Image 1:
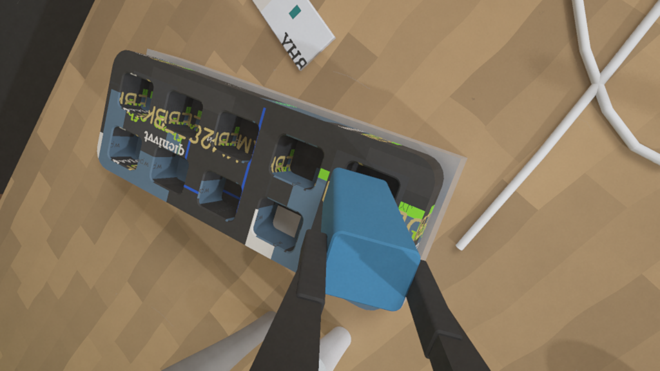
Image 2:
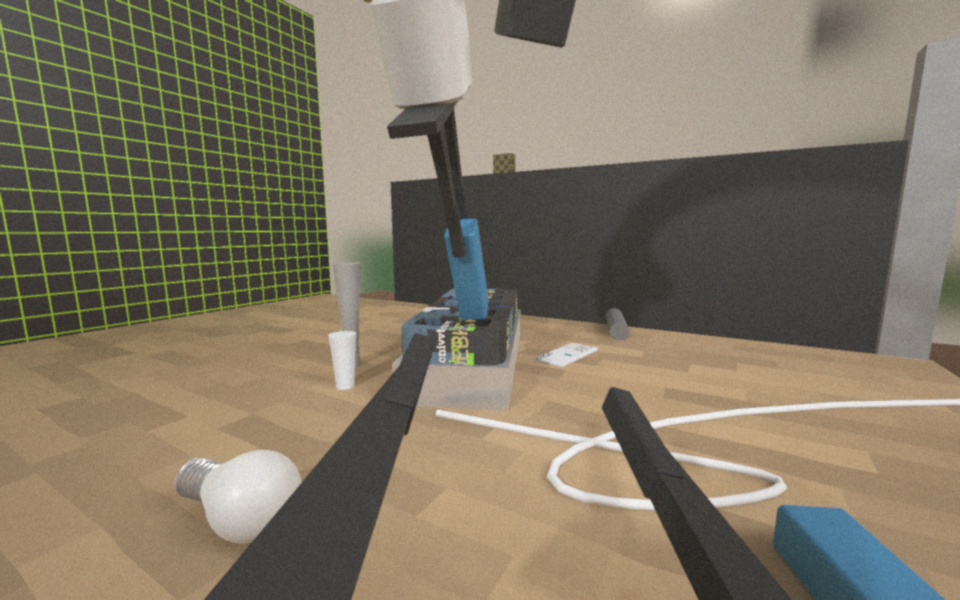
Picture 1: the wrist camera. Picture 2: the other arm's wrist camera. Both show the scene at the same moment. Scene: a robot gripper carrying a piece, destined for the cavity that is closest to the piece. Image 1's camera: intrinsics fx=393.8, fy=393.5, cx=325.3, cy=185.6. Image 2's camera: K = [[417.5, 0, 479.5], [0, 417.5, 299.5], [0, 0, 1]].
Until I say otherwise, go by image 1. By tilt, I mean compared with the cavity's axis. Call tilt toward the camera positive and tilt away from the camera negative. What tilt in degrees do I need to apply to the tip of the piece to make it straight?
+20°
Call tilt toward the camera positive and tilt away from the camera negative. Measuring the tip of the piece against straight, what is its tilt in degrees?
-20°
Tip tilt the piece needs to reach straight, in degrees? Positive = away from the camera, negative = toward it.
-20°
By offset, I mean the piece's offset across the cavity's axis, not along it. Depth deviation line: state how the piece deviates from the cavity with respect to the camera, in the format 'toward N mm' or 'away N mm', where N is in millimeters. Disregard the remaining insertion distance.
away 2.2 mm
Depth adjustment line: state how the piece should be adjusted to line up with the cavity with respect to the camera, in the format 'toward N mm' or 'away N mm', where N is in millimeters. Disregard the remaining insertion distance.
toward 2.2 mm
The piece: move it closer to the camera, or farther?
Closer
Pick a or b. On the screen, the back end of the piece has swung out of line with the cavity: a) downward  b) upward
a
